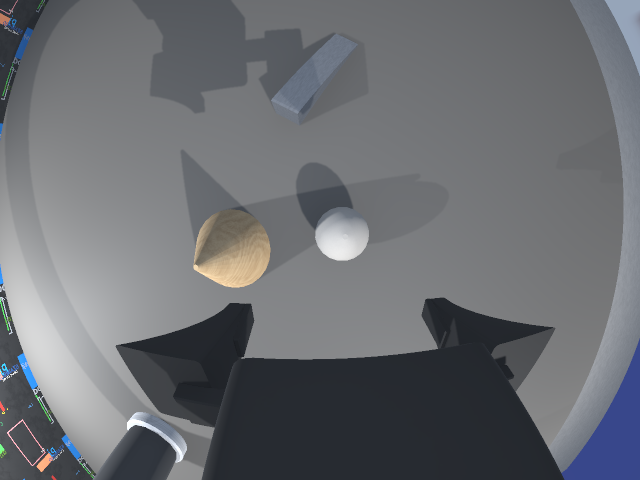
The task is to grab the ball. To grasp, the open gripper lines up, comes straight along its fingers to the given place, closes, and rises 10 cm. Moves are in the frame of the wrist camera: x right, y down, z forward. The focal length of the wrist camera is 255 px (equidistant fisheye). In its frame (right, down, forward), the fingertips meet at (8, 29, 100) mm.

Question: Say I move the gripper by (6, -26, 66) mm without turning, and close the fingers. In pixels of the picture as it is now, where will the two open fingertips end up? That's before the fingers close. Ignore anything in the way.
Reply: (286, 245) and (393, 244)

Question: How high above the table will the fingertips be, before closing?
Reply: 36 mm

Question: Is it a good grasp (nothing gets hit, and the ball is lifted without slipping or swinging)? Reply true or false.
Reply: false
